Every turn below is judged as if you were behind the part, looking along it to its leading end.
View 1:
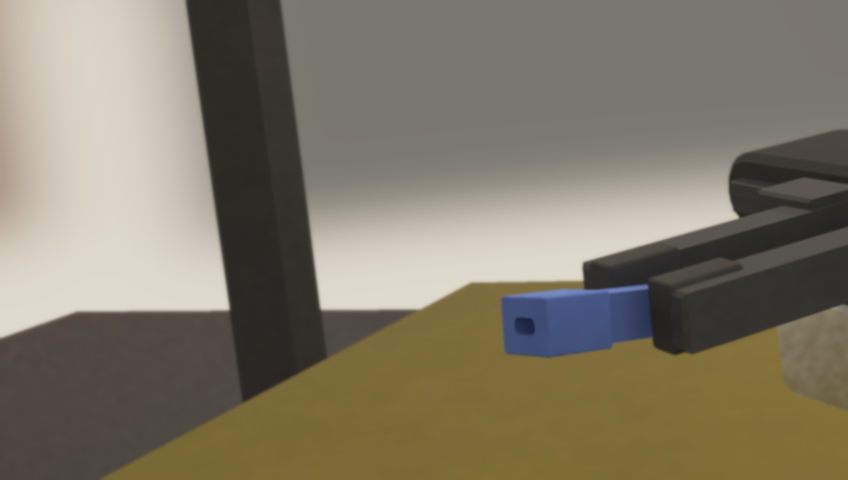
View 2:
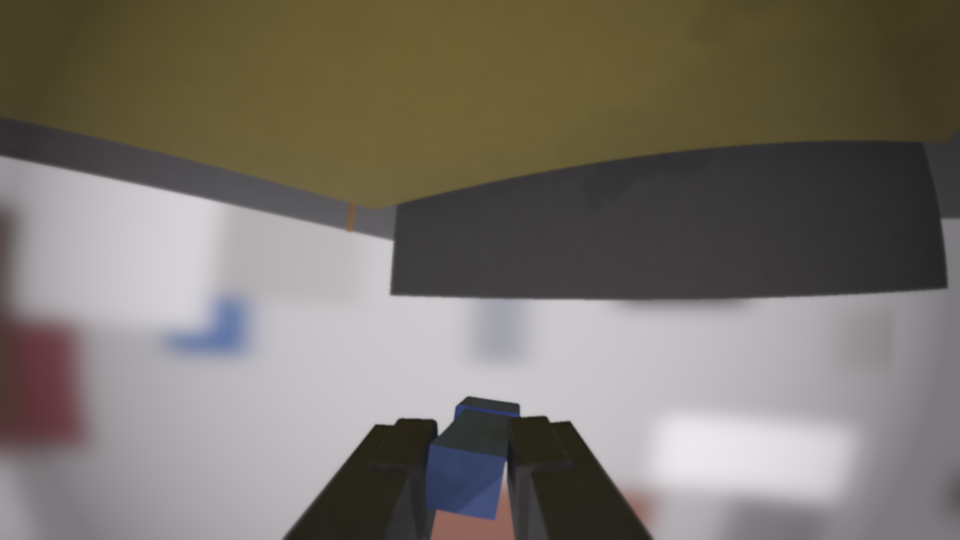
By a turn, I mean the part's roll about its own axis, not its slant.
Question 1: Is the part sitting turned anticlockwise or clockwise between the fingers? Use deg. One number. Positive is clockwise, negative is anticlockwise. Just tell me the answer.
10
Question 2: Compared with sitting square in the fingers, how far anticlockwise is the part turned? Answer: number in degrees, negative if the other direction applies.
-10
